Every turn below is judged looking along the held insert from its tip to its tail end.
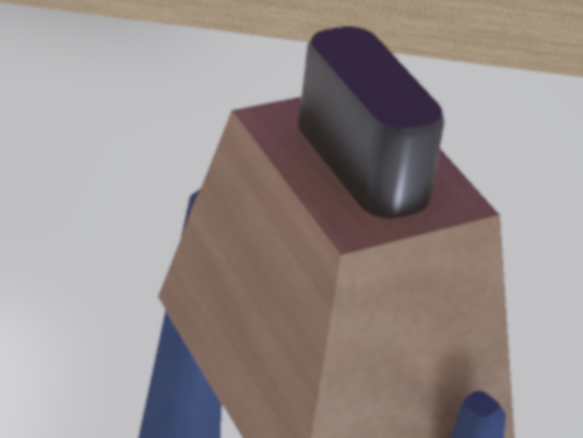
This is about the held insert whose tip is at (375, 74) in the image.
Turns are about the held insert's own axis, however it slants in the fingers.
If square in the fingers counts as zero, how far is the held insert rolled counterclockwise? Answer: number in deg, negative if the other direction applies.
-16
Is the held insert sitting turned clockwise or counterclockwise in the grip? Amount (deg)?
16° clockwise
